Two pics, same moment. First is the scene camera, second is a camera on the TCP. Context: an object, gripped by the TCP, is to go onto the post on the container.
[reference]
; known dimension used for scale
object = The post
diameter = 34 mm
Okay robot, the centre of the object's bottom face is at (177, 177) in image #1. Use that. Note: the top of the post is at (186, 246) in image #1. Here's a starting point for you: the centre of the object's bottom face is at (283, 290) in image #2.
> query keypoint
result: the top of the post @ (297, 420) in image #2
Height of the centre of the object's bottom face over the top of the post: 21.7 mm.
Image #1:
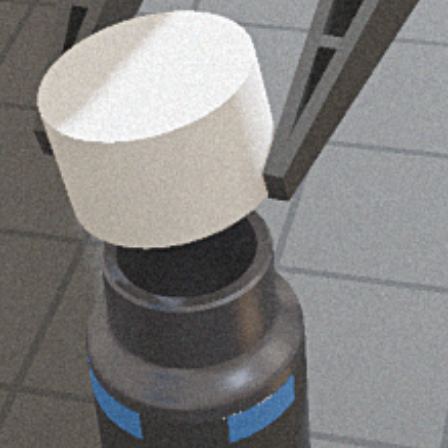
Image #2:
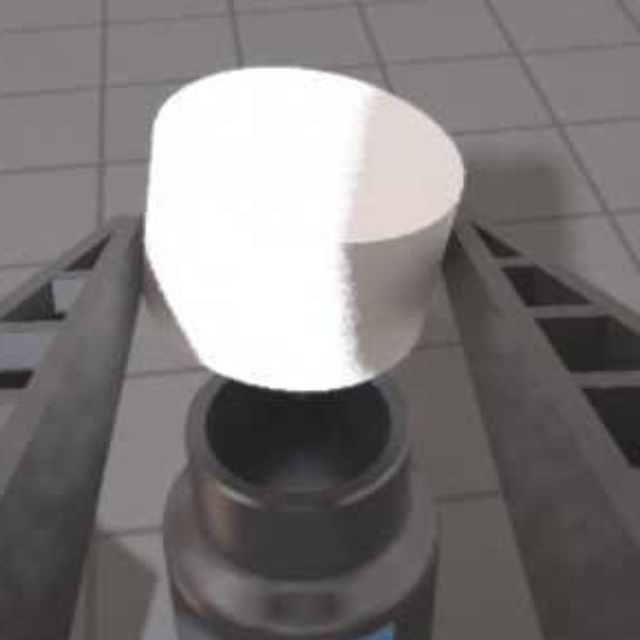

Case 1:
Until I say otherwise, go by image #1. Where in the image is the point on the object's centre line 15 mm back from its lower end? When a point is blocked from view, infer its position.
(157, 113)
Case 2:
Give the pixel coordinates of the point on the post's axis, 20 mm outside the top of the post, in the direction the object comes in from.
(178, 169)
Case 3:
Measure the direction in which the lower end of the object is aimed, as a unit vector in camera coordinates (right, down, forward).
[0.21, 0.83, 0.52]
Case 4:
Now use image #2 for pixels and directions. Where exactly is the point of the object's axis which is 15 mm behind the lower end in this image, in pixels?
(299, 203)
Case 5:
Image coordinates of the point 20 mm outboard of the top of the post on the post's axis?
(294, 318)
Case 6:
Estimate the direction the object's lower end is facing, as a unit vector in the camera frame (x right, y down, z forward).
[-0.14, 0.77, 0.62]
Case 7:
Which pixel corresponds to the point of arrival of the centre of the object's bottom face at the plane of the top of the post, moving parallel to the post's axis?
(287, 400)
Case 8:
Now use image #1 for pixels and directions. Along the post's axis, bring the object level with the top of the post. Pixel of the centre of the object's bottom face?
(185, 262)
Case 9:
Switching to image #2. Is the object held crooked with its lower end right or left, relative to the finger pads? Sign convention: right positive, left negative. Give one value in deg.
-10
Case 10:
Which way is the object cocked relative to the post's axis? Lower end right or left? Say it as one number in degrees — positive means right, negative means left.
-10
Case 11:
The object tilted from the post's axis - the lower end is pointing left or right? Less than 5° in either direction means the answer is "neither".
Left
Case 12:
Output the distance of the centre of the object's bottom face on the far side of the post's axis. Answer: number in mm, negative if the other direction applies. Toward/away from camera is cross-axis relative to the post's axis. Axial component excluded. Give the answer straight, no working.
4.2
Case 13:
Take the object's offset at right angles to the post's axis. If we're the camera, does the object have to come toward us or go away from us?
toward us
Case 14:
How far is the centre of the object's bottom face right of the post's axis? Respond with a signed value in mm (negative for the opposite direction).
-1.4
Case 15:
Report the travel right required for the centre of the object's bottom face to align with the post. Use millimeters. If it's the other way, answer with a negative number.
1.4
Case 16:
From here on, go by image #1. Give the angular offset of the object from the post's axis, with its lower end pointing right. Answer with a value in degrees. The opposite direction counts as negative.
9
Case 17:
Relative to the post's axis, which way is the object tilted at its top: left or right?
Left
